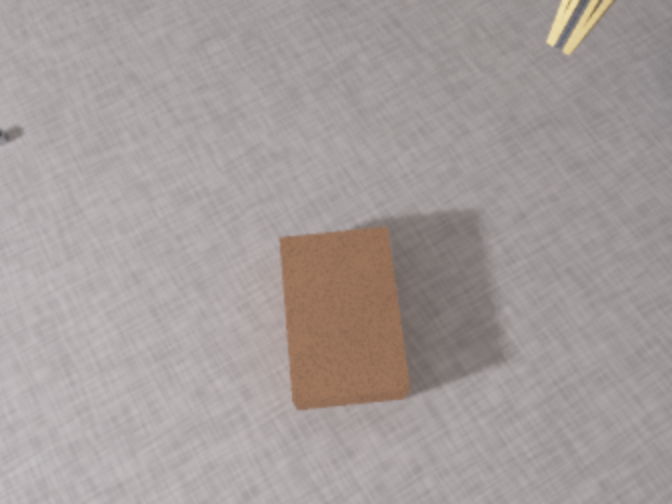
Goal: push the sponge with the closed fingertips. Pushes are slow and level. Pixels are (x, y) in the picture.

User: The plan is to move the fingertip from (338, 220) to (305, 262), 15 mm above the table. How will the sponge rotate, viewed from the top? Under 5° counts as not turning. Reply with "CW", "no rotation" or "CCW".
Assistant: CCW
